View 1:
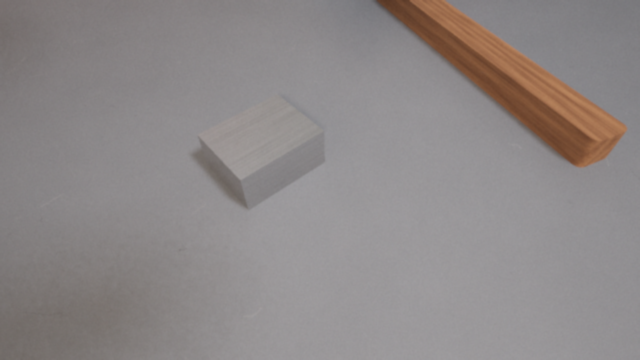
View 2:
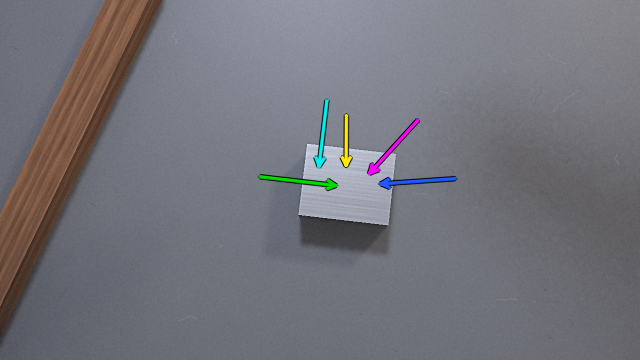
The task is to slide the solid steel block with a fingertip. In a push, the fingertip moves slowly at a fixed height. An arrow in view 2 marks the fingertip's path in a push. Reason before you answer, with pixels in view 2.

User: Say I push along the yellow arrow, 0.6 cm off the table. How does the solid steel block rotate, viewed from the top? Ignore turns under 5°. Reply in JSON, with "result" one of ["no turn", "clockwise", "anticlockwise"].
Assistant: Center of mass: [346, 187]
Path: [346, 115] to [346, 165]
The line of the push goes through the center of mass.
That leaves almost no lever to turn it.
Answer: {"result": "no turn"}
